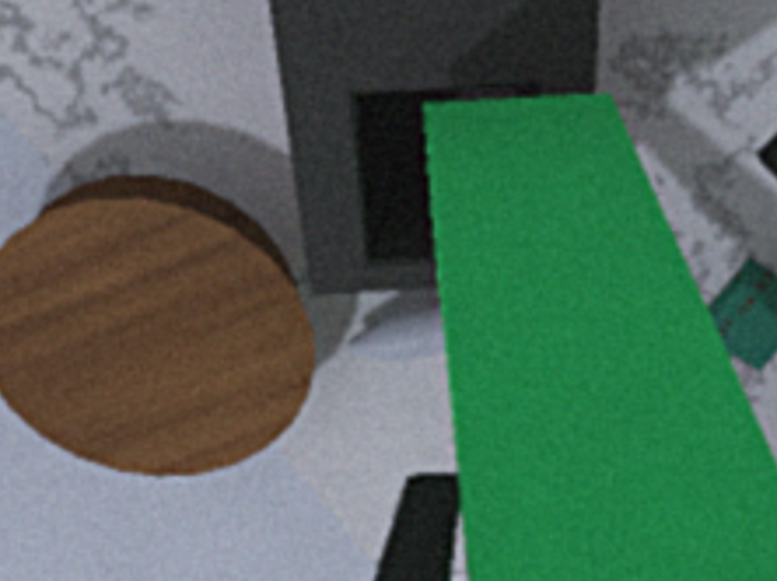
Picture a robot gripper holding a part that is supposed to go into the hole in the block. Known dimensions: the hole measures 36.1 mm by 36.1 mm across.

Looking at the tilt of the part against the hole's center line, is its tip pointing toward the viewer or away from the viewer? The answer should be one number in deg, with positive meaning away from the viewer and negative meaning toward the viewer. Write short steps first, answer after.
If it were straight, the part would be seen about 26° from end-on
It's seen about 25° from end-on
Its rear end leans 26 - 25 = 1° toward the viewer, so its tip points away from the viewer
Answer: 1
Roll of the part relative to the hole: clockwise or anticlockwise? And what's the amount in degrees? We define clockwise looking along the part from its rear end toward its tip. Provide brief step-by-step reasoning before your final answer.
Across its tip, its midline runs from (431, 193) to (607, 182)
Matched to the hole, that would run from (430, 191) to (607, 184)
So it's rolled about 1° anticlockwise
Answer: 1 degree anticlockwise
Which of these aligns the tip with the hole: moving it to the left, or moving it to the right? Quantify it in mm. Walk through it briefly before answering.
Tip at (520, 187), hole at (450, 179)
Gap along the axis ≈ 9.6 mm
Pushed straight in, it lands at (514, 167)
Its miss has a component of 64.8 px to the right
Scale that way ≈ 4.85 px/mm
Offset = 64.8 / 4.85 = 13.4 mm
Answer: 13.4 mm left
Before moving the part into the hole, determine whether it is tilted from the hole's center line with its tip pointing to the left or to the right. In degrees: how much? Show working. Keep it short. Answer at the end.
Tip at (520, 187)
50 mm back along its center line: (550, 316)
If it were straight, that would be at (558, 318)
The difference has a component of 6.7 px to the left
At about 6.03 px/mm, that's 6.7 / 6.03 = 1.1 mm
Its rear end leans asin(1.1 / 50) = 1° that way, so its tip points to the right
Answer: 1 degree right
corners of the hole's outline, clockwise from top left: (353, 95), (538, 87), (536, 254), (370, 263)
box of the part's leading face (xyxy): [423, 93, 610, 273]
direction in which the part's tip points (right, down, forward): [-0.12, -0.66, 0.75]
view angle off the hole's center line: 25 degrees
